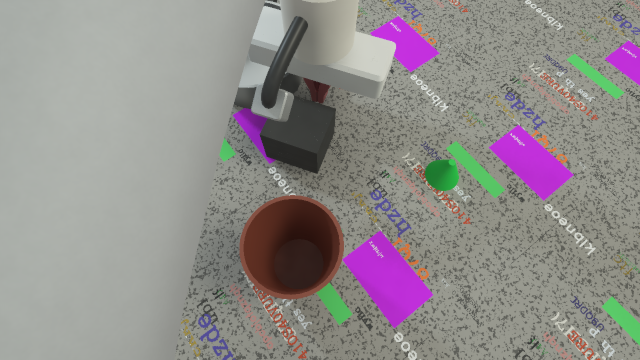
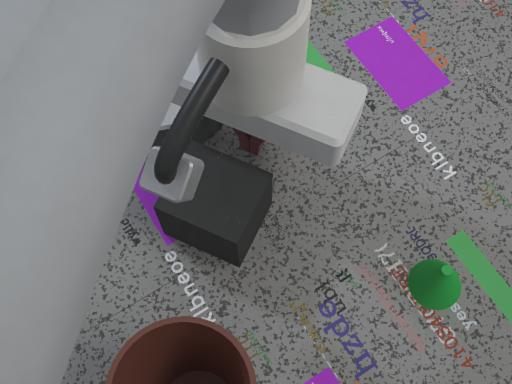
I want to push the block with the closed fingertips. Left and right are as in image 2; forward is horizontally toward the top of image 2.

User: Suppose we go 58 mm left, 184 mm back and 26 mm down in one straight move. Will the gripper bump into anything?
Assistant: Yes
